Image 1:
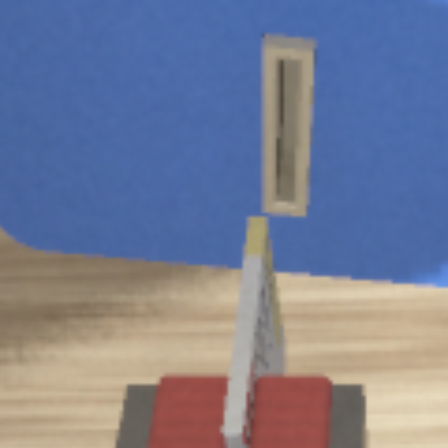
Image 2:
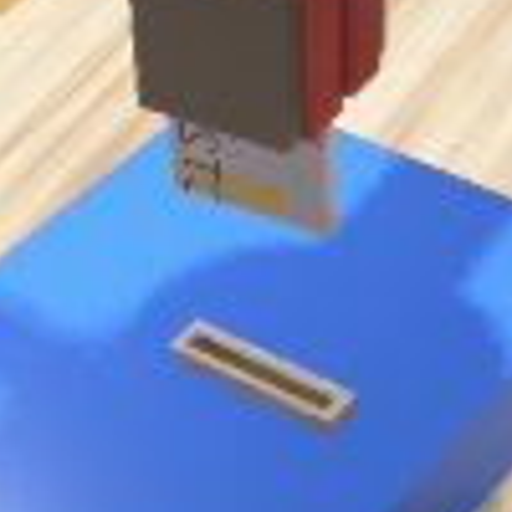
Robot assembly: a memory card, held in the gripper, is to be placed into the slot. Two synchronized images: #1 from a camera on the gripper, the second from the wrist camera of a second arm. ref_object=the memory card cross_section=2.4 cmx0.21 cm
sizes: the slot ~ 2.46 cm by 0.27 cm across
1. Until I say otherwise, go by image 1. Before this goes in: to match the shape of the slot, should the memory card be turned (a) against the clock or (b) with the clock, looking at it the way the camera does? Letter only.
b

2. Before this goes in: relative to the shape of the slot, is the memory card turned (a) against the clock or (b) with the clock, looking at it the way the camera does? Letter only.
a

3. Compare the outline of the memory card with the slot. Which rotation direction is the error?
Counterclockwise
